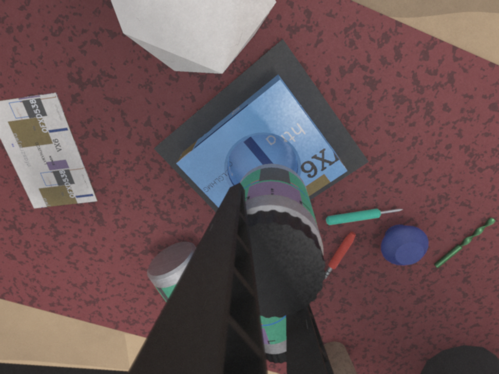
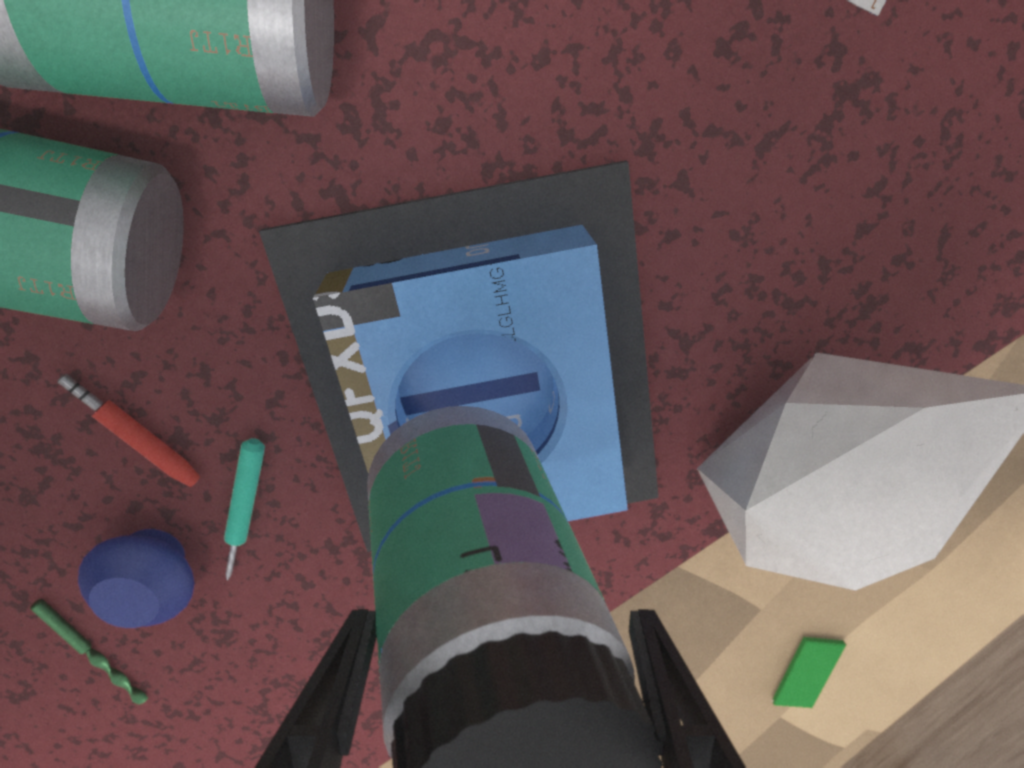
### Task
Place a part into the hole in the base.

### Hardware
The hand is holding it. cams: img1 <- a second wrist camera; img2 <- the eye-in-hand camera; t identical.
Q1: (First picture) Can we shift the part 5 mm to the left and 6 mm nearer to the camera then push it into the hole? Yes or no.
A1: No. Tilt the part's back end 8.2° further from the camera, pivoting on its leading end. Then make that move, and guide it straight in.
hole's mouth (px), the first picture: (262, 169)
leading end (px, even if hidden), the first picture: (271, 197)
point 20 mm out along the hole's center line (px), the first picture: (262, 182)
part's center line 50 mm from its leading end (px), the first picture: (270, 233)
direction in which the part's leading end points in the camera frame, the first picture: [0.07, -0.31, 0.95]
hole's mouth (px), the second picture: (478, 413)
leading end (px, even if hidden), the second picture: (453, 476)
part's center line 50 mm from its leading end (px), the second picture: (492, 627)
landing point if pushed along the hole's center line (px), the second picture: (453, 419)
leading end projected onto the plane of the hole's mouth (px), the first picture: (270, 177)
